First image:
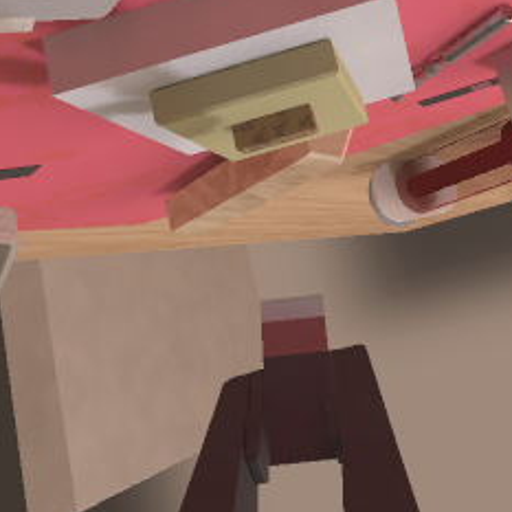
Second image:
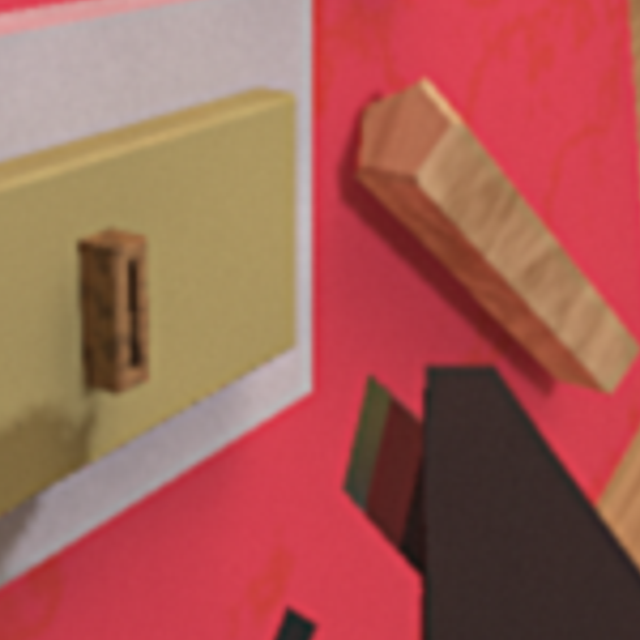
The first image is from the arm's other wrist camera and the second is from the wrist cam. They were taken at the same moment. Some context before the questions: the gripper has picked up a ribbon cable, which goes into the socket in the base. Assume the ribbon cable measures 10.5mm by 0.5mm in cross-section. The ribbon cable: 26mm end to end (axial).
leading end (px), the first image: (291, 298)
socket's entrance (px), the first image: (278, 142)
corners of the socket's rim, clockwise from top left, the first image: (248, 151), (307, 133), (308, 134), (249, 151)
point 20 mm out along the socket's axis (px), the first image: (306, 255)
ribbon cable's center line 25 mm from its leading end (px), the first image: (303, 452)
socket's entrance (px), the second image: (135, 316)
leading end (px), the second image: (357, 432)
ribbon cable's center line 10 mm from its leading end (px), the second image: (415, 492)
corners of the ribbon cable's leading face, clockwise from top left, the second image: (368, 374), (373, 374), (346, 489), (341, 489)
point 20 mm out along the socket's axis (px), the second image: (307, 365)
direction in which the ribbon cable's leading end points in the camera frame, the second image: [-0.43, -0.23, 0.87]
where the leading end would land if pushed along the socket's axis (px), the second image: (126, 361)
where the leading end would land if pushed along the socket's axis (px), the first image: (255, 148)
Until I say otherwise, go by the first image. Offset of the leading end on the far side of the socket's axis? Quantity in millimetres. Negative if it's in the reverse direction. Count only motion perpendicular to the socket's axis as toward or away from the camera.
-0.7
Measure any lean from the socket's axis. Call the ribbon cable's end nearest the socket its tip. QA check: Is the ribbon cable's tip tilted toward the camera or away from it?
The tip is tilted 30° away from the camera.
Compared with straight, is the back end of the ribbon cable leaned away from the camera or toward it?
Toward the camera
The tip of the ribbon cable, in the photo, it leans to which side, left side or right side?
right
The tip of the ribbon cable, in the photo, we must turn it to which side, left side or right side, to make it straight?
left
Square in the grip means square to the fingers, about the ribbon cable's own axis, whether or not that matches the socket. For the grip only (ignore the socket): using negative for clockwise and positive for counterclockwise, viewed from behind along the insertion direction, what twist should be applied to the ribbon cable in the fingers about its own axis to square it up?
12°
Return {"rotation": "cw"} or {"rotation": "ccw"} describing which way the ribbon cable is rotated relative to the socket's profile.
{"rotation": "cw"}
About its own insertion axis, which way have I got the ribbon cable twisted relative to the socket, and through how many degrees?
Clockwise, through 11 degrees.
